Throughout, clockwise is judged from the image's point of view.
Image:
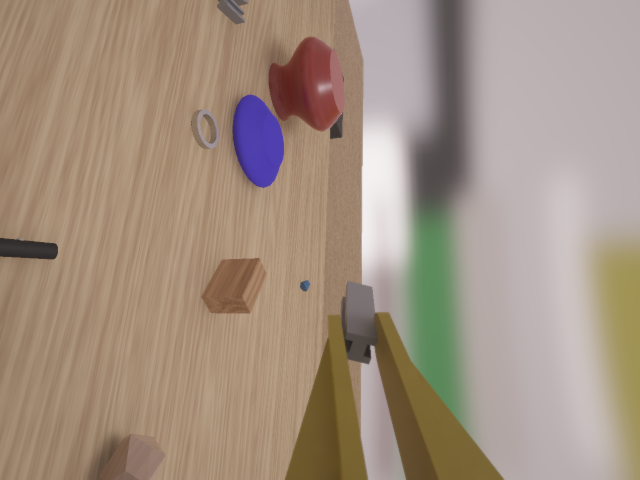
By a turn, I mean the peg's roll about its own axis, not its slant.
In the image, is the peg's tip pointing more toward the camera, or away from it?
Away
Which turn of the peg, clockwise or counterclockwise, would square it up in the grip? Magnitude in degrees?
Counterclockwise, 15°
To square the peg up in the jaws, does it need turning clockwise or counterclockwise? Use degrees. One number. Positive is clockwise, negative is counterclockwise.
-15
